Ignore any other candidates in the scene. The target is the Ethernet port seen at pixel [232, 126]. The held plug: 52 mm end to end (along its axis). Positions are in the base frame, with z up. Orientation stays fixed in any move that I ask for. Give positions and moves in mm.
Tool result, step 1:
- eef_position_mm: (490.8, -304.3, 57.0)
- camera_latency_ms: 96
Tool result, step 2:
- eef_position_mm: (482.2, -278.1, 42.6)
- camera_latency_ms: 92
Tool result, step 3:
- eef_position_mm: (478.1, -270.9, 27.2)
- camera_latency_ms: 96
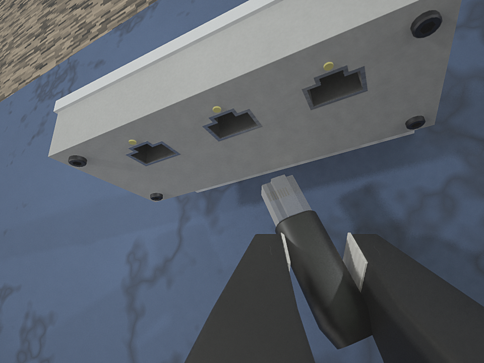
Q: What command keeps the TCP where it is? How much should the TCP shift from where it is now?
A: (0.0, 0.0, 0.0)

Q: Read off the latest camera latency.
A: 96 ms

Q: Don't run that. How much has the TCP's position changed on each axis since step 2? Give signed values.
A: (-4.1, 7.2, -15.4)
